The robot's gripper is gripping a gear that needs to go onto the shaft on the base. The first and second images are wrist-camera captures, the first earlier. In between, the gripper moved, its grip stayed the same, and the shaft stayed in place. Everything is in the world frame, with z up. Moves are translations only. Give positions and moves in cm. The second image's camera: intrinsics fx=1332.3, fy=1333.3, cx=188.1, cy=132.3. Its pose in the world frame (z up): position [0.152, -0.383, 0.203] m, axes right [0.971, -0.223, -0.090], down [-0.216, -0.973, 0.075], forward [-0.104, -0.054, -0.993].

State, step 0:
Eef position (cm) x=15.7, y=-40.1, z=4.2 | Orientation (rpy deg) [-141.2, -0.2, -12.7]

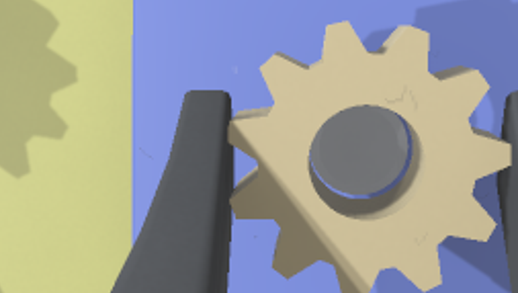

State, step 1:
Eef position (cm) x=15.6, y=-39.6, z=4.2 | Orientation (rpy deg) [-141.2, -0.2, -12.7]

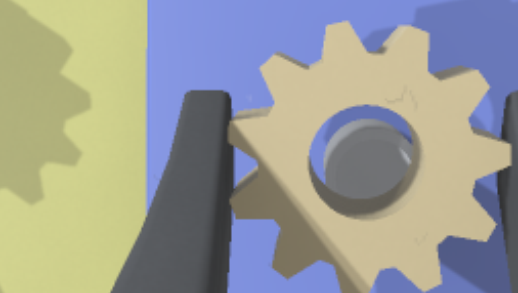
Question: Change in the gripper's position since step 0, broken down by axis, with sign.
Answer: x=-0.1, y=0.5, z=0.0
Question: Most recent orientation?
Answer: [-141.2, -0.2, -12.7]
